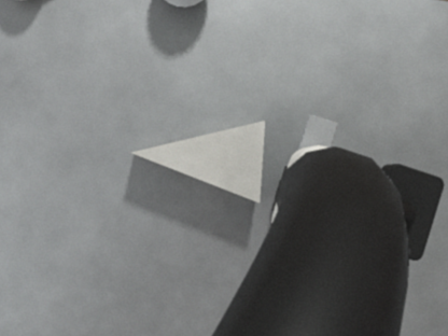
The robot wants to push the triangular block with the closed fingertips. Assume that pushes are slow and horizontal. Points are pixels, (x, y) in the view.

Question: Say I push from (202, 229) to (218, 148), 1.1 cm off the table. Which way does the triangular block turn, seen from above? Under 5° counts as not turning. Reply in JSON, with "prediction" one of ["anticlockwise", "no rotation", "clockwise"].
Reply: {"prediction": "no rotation"}
